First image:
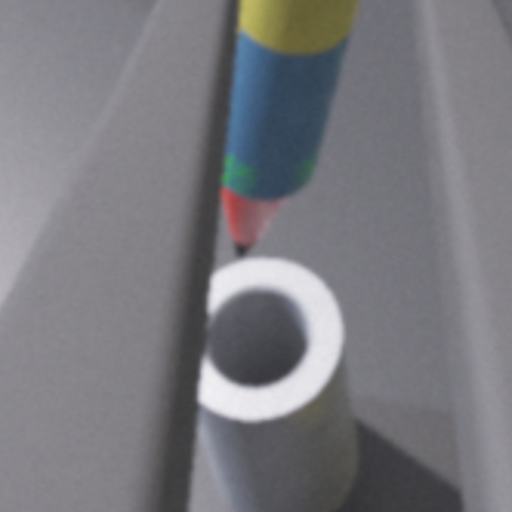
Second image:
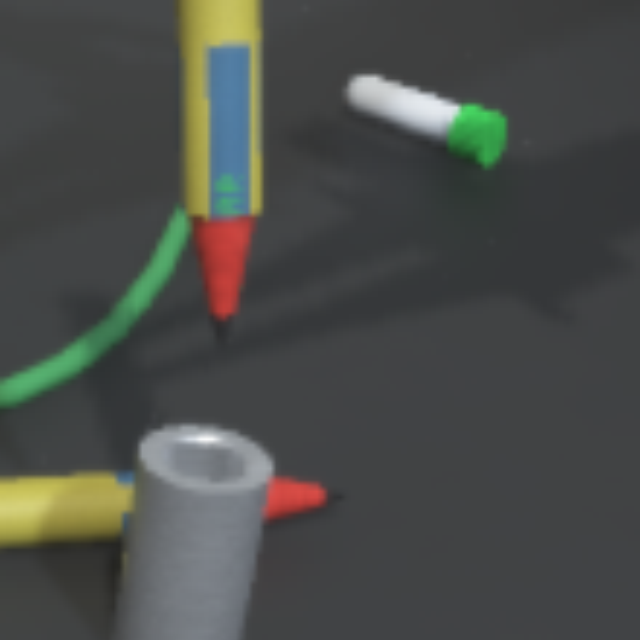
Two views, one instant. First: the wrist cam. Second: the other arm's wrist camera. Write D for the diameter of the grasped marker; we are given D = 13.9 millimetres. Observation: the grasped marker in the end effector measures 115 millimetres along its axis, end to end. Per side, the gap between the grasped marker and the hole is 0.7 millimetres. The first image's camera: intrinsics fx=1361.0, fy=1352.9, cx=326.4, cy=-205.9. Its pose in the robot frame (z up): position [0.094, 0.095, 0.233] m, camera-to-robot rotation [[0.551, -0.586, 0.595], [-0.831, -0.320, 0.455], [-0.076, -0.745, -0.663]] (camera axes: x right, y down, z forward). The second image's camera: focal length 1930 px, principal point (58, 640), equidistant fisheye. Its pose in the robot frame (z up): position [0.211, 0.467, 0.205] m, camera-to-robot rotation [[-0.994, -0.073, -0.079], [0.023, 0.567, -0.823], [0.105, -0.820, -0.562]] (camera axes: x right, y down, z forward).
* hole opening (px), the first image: (258, 335)
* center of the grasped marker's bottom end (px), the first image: (240, 254)
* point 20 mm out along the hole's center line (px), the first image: (242, 265)
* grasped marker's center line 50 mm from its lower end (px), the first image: (290, 20)
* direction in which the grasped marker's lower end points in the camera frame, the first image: [-0.15, 0.75, 0.65]
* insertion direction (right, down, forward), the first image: [0.08, 0.74, 0.66]
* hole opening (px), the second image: (206, 458)
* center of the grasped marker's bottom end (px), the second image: (222, 346)
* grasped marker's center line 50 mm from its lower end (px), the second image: (218, 57)
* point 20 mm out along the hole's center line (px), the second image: (222, 357)
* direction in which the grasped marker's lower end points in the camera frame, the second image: [0.03, 0.91, 0.41]
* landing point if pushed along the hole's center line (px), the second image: (204, 458)
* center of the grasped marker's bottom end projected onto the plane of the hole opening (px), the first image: (258, 332)
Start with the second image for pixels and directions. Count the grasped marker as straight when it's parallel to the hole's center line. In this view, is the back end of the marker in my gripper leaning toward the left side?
Yes
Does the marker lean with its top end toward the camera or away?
away
